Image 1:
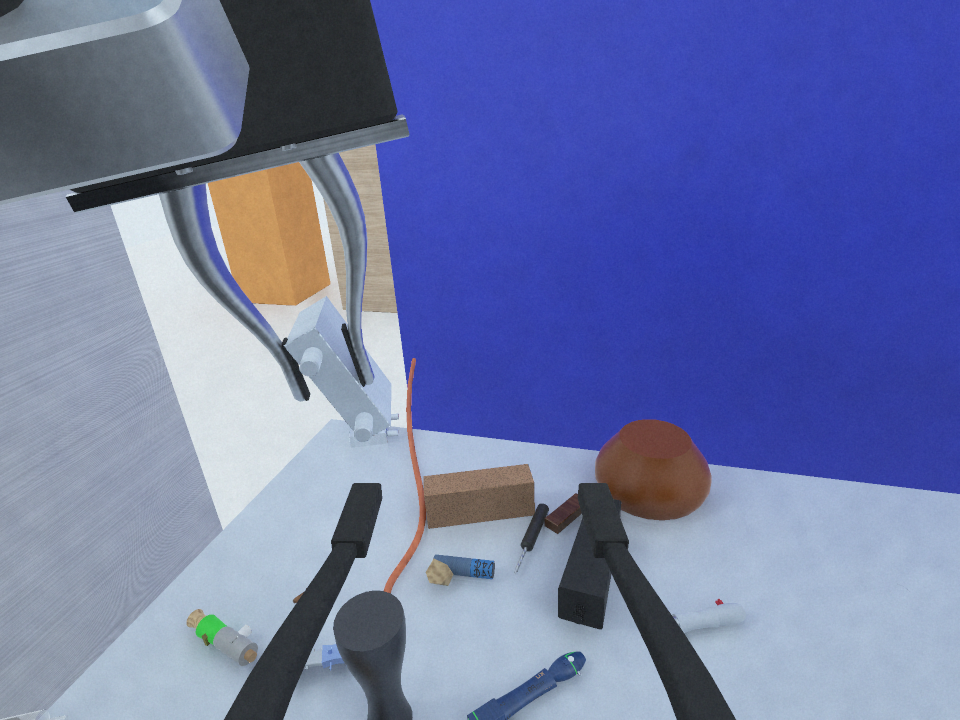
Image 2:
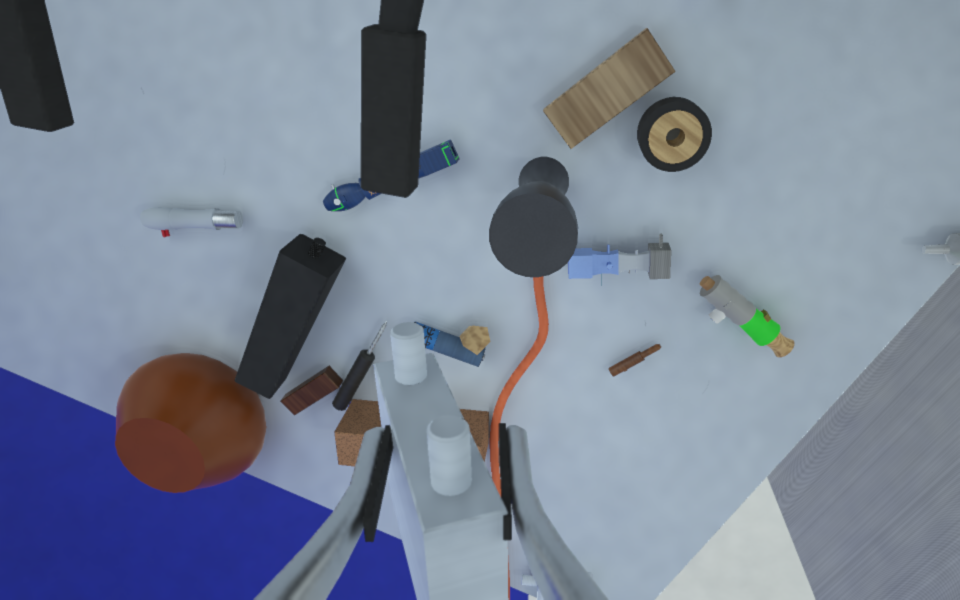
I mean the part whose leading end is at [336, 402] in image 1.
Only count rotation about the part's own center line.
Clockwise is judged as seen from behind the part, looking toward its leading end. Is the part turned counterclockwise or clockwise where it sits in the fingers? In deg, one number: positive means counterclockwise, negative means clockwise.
-17
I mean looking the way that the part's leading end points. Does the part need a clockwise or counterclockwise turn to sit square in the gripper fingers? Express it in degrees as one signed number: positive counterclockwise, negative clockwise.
+17
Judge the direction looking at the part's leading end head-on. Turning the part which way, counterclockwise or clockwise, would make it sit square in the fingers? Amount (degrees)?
Clockwise, 17°
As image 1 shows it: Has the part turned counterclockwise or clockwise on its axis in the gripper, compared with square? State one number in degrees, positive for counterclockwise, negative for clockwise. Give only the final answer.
+17
